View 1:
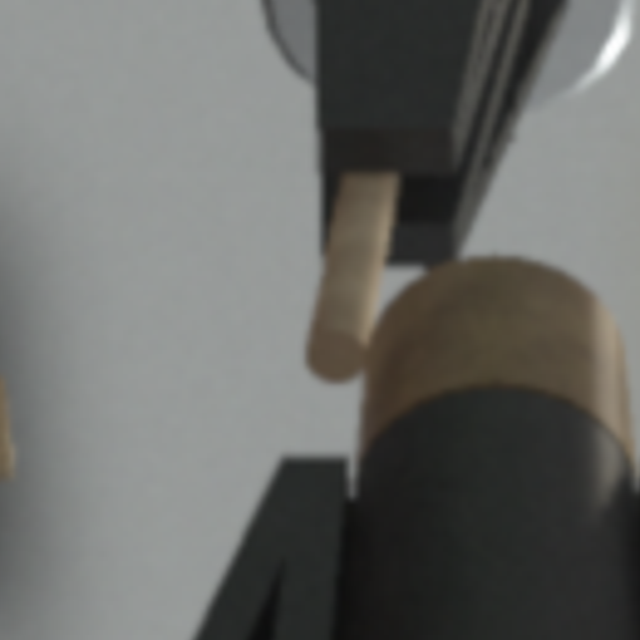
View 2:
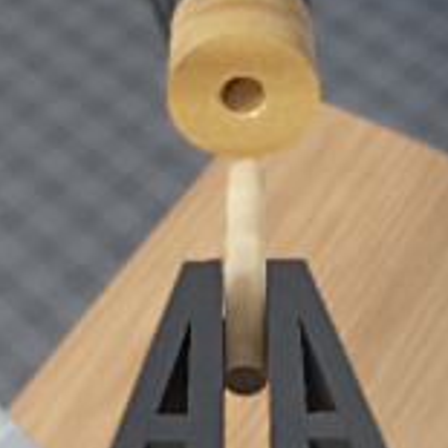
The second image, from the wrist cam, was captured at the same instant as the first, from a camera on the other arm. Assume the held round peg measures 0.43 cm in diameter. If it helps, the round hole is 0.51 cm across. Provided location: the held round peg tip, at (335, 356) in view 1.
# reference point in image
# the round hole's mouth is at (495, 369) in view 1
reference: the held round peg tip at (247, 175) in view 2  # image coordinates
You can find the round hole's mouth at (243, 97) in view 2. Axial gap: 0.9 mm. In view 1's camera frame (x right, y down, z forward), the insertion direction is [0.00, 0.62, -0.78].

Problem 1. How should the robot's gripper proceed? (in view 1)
Shift the held round peg 11 mm to the right. Then slide it straight in.
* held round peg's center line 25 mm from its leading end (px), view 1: (367, 192)
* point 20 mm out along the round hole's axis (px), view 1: (495, 227)
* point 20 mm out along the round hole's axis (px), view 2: (245, 205)
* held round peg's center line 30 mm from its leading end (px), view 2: (245, 348)
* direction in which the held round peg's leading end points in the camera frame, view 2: [0.00, -0.66, 0.75]
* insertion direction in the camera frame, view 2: [-0.02, -0.69, 0.73]
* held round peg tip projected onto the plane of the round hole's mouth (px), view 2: (247, 171)
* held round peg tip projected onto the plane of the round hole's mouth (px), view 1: (335, 364)
